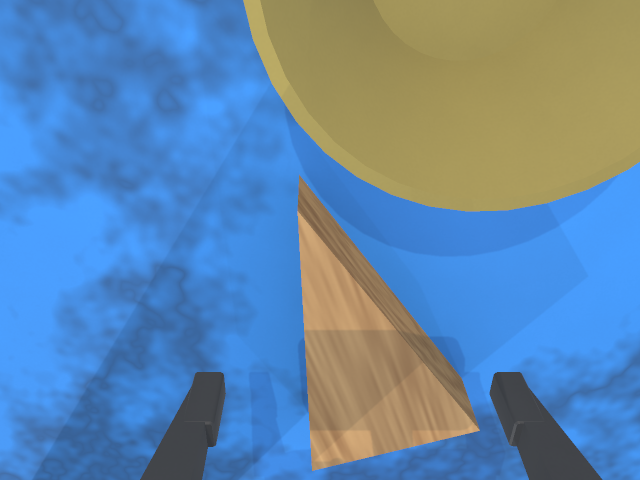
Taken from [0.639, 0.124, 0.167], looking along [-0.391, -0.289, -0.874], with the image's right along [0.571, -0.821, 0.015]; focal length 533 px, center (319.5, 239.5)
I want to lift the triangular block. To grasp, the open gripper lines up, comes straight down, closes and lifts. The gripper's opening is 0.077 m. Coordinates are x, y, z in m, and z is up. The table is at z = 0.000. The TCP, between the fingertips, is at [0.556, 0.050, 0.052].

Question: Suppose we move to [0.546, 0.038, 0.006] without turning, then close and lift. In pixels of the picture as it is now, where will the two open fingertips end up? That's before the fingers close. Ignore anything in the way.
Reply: [256, 323] and [458, 323]

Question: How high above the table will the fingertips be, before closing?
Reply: 0.006 m

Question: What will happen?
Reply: It's held firmly, and lifts cleanly.

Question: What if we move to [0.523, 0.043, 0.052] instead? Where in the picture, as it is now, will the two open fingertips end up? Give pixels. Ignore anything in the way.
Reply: [191, 456] and [434, 456]

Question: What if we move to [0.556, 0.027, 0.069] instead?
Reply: [290, 462] and [569, 461]

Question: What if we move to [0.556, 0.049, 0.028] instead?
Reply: [237, 331] and [471, 332]
